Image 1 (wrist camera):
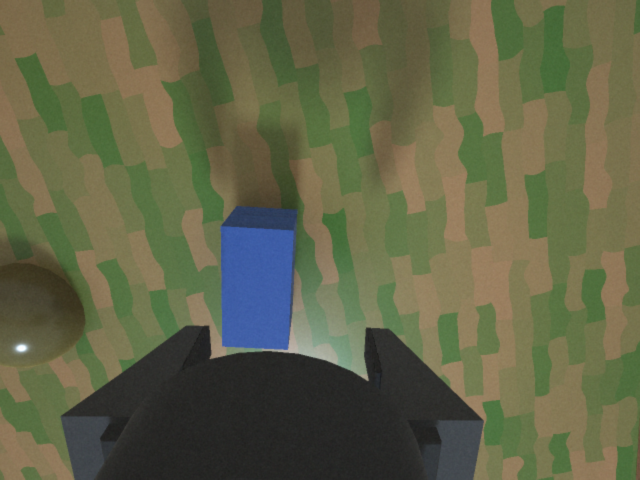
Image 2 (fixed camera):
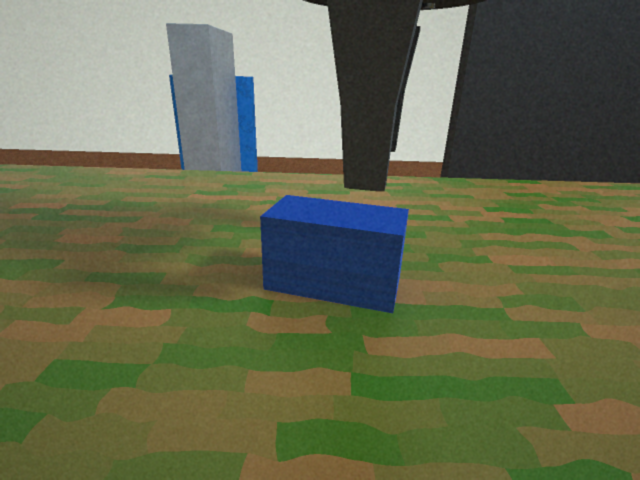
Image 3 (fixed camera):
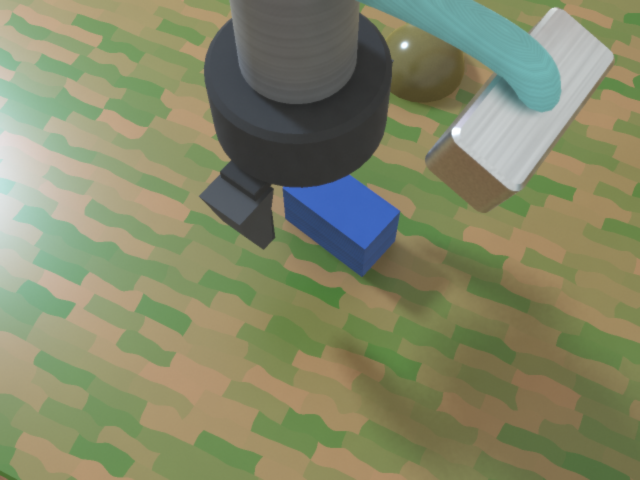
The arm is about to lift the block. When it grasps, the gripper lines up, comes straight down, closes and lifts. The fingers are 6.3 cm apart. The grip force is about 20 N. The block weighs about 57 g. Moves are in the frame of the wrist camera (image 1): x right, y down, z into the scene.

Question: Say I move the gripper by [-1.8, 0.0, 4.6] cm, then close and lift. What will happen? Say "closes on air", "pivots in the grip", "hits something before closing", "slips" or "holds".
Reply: holds

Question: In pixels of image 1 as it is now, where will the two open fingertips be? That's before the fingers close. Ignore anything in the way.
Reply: [200, 317] and [321, 319]

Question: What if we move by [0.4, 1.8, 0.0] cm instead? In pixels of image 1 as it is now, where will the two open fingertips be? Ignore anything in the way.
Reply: [221, 383] and [375, 385]

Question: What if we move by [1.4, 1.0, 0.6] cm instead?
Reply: [247, 360] and [396, 362]
